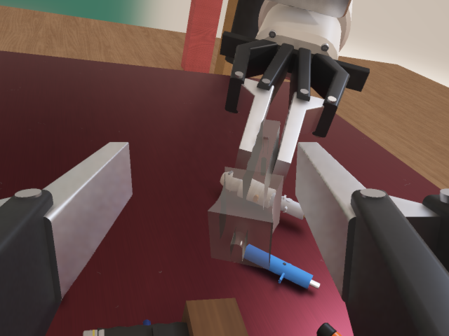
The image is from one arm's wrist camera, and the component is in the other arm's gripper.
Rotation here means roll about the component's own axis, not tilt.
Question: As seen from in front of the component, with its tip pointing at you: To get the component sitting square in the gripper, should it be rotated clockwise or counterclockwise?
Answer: Clockwise
